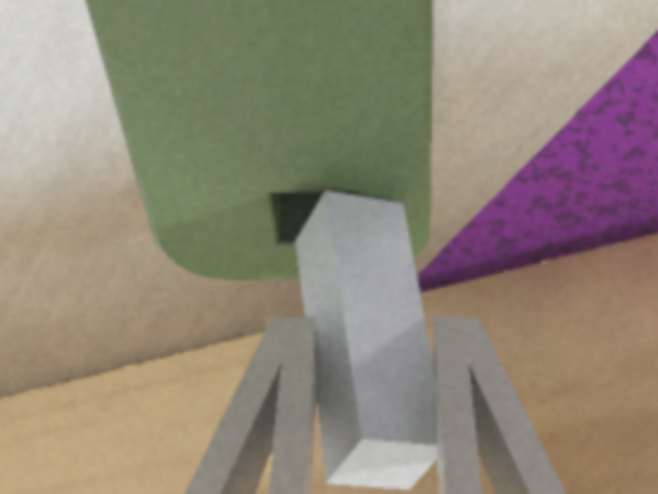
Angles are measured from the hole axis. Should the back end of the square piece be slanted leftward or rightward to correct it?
It should be slanted leftward.
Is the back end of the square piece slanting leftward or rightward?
It slants rightward.
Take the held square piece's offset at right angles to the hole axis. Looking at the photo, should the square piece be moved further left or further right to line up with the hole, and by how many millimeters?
Further left, 3.1 mm
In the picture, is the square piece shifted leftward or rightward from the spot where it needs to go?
It's shifted rightward.
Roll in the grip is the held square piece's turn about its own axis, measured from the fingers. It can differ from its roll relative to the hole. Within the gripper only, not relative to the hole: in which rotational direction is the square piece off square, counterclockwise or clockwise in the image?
Clockwise
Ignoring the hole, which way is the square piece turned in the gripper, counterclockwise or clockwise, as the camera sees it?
It's turned clockwise in the gripper.
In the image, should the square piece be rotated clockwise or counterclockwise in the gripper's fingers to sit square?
counterclockwise
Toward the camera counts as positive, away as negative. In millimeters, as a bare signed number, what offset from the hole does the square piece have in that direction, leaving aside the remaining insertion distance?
1.6
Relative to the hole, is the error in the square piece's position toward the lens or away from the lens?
Toward the lens
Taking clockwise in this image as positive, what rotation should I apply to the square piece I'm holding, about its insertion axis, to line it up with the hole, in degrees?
-25°
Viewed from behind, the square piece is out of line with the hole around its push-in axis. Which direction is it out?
Clockwise
